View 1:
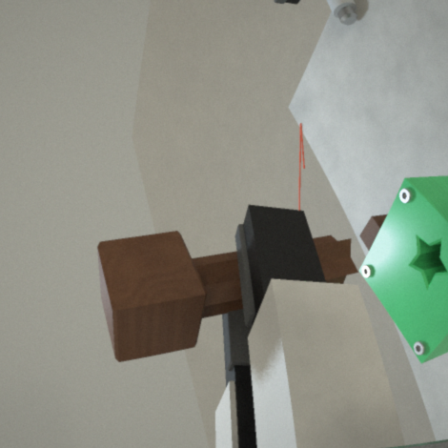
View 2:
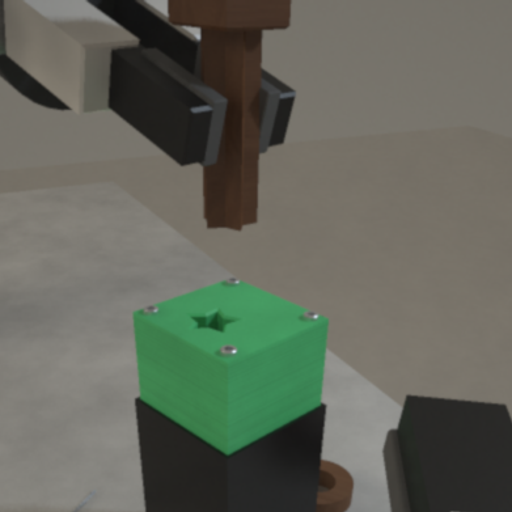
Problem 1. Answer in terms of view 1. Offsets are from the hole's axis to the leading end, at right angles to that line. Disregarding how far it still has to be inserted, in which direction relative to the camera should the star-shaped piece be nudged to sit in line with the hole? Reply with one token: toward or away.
toward
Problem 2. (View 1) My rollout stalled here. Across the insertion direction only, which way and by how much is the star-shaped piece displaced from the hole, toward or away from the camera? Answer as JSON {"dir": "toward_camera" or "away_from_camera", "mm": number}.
{"dir": "away_from_camera", "mm": 6}
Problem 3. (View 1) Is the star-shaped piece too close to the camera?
No.
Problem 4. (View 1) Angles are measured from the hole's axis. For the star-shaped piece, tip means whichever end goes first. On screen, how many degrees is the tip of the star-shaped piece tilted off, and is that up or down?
2°, up
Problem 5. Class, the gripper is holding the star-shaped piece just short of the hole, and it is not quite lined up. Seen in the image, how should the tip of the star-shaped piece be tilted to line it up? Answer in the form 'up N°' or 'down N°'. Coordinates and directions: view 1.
down 2°
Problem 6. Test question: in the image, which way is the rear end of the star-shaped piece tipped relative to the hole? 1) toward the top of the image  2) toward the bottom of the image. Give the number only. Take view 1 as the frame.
2
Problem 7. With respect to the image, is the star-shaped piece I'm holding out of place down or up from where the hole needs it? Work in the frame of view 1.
up
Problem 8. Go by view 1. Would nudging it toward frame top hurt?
Yes
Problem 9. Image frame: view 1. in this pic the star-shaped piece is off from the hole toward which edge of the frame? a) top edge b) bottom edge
a
